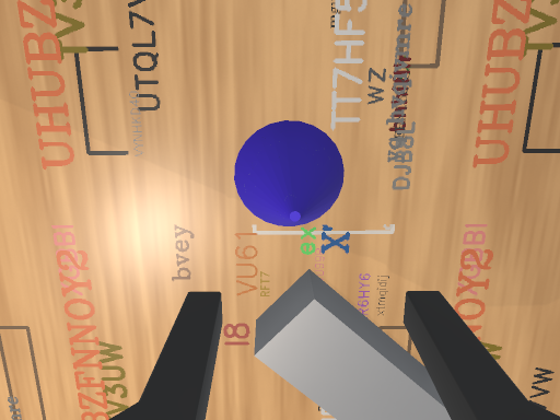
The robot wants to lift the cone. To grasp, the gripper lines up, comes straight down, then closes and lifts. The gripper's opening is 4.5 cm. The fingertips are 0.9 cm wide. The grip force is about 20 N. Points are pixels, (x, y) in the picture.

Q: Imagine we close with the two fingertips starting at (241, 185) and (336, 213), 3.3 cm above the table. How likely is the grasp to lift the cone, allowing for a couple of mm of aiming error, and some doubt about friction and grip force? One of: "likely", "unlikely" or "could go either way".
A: likely
